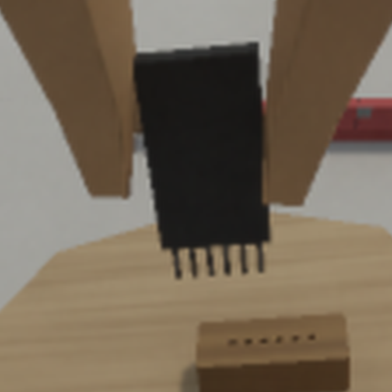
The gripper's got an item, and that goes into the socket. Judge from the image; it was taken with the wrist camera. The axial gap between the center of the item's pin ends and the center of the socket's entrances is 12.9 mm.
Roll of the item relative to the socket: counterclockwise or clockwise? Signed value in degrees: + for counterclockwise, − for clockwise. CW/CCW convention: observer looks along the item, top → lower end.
0
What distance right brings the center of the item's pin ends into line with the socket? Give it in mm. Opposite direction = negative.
7.0
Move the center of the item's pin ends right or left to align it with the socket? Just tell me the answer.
Right
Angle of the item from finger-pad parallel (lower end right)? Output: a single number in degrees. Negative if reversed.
8
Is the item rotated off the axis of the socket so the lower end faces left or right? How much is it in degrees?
0 degrees
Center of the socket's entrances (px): [271, 339]
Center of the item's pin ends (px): [219, 274]
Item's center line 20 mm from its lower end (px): [206, 153]
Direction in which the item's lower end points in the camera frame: [0.11, 0.72, 0.69]
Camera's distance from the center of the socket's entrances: 14.7 cm
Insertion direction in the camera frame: [0.12, 0.72, 0.69]
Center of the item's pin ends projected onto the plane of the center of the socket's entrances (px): [227, 341]
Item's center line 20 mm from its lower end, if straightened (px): [205, 153]
